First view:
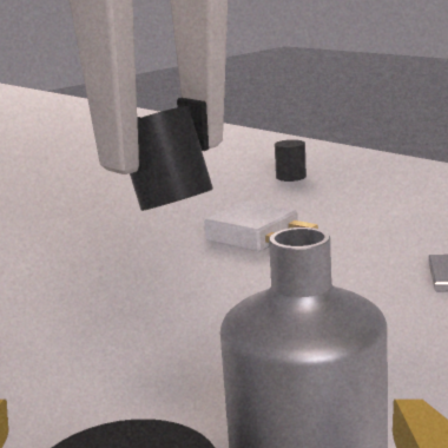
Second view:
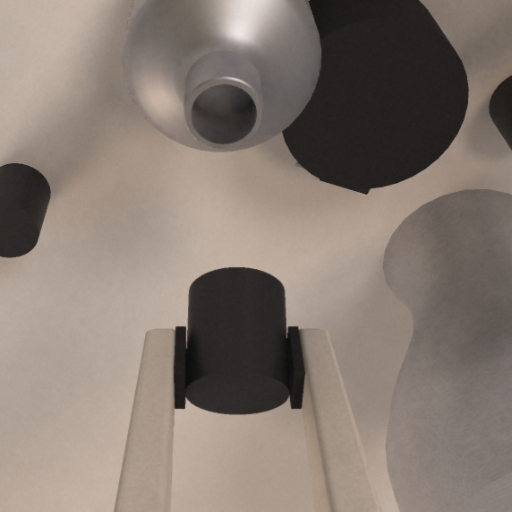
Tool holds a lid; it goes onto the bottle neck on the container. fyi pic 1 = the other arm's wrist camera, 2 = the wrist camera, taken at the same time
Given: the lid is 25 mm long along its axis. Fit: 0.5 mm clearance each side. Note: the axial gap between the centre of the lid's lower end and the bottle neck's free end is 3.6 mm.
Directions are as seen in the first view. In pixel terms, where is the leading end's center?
[177, 200]

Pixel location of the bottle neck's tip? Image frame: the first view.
[299, 237]

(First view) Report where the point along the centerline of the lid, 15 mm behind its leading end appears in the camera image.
[161, 149]

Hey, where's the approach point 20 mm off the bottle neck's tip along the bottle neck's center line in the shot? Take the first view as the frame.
[296, 161]

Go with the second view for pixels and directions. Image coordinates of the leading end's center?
[236, 292]

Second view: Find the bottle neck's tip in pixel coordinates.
[223, 115]

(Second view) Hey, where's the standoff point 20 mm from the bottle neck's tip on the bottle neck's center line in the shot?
[226, 166]

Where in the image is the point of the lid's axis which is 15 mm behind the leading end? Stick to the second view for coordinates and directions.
[236, 352]

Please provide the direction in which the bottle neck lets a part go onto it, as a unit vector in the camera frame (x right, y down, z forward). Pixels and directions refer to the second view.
[0.00, -0.59, 0.81]

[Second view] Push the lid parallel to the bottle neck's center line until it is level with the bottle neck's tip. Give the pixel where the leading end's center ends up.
[236, 282]

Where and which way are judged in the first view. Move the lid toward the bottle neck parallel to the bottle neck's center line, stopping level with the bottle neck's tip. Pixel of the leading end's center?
[178, 212]

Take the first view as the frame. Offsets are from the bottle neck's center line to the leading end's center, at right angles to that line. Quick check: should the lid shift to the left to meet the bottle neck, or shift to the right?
It should shift to the right.

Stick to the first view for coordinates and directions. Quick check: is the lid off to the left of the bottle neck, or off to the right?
It's off to the left.

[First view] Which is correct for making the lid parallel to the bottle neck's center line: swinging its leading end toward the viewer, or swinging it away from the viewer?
away

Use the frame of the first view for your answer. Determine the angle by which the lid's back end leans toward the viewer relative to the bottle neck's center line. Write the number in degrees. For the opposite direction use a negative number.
-15

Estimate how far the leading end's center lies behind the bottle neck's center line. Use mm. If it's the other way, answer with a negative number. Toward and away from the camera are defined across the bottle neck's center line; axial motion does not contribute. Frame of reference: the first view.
27.2

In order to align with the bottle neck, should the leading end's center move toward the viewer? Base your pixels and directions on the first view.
yes

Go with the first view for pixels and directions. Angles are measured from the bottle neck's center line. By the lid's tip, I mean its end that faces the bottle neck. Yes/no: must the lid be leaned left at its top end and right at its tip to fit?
no
